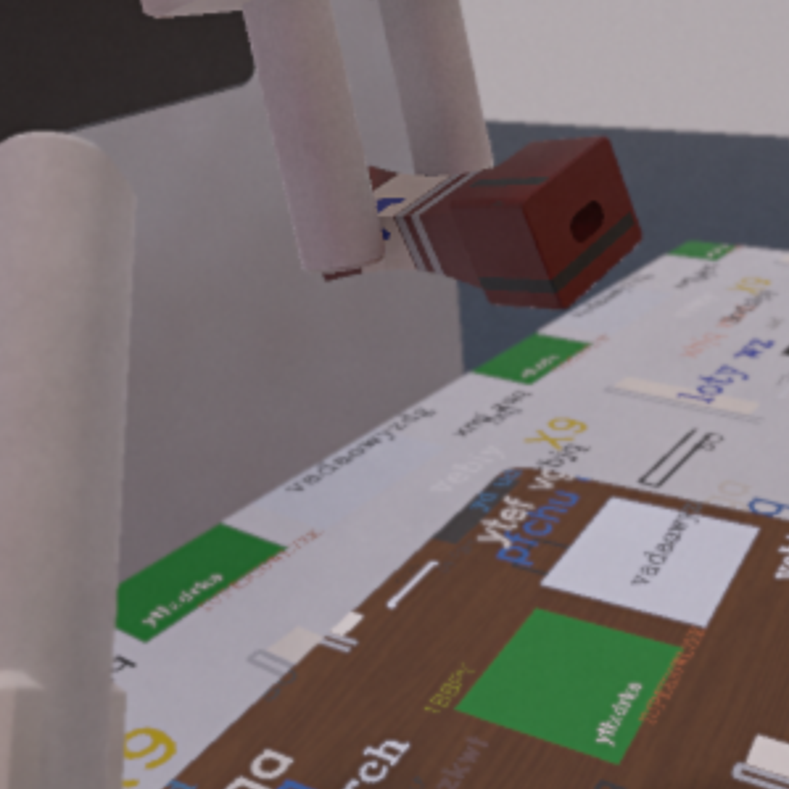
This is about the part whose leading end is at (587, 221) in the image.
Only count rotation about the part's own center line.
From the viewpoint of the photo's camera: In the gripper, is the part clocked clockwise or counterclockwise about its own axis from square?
counterclockwise
